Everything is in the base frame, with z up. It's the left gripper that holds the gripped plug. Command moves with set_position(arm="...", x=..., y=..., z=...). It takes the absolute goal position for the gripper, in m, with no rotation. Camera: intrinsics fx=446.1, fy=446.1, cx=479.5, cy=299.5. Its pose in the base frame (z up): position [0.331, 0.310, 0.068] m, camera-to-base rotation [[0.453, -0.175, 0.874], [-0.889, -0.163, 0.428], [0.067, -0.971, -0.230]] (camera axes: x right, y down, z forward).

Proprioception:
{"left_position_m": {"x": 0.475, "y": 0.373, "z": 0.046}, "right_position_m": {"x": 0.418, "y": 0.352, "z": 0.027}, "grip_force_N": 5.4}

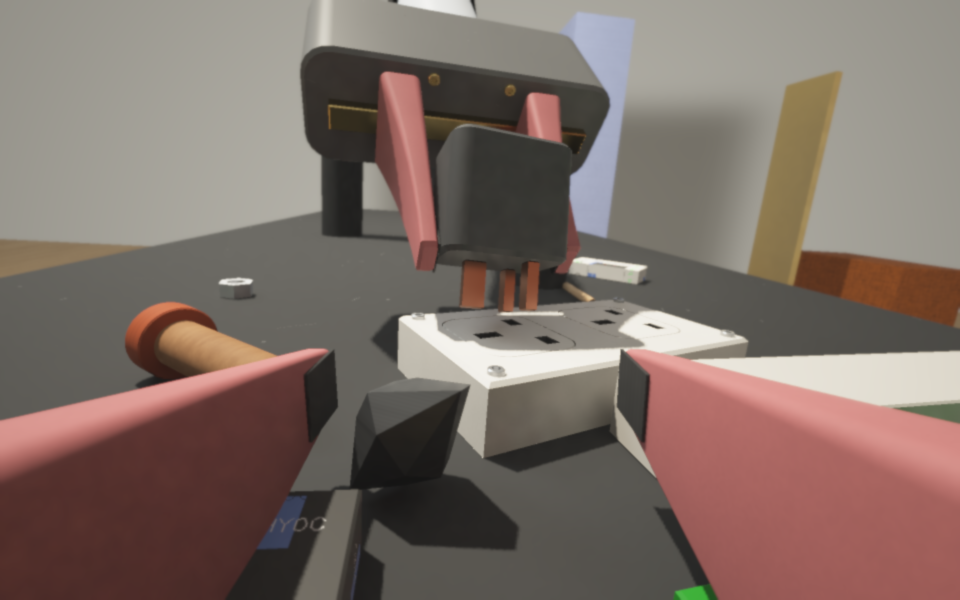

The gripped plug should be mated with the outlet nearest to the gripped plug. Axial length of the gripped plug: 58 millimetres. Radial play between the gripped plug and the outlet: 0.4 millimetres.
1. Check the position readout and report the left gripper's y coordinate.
0.373
